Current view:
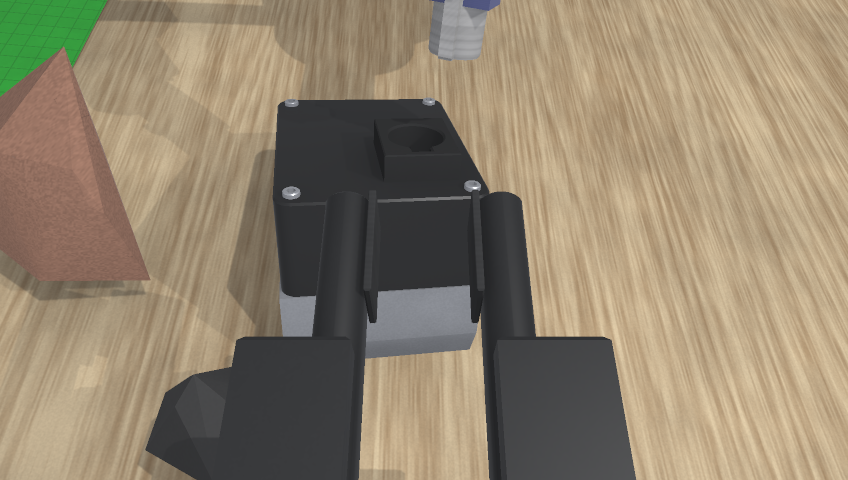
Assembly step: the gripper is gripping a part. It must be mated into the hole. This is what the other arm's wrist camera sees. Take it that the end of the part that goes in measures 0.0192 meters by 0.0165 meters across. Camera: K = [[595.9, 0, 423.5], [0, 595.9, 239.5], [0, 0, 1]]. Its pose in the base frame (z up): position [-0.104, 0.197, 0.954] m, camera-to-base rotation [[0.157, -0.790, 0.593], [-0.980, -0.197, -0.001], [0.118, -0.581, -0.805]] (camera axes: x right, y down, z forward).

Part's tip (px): (454, 53)
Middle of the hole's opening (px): (415, 135)
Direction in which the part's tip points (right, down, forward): [-0.12, 0.85, 0.51]
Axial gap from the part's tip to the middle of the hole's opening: 25.8 mm
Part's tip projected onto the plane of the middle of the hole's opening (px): (447, 129)
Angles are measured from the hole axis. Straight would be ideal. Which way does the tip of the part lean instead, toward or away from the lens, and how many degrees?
Toward the lens, 3°
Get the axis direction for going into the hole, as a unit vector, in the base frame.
[-0.34, -0.11, -0.93]
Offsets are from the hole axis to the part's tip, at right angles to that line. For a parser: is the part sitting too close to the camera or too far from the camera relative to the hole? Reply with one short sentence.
It is too far from the camera.
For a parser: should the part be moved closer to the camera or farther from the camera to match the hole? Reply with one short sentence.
It should be moved closer to the camera.
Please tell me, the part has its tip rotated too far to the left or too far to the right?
Too far to the left.
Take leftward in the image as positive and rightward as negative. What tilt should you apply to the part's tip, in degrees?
-3°
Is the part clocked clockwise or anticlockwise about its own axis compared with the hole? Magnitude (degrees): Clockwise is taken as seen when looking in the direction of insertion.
29 degrees clockwise
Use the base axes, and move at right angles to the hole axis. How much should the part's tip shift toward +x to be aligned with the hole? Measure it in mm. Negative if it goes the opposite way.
-7.1
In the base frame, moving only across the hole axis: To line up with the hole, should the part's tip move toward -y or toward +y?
+y
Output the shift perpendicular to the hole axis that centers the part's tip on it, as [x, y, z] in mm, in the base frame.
[-7.1, 10.0, 1.4]
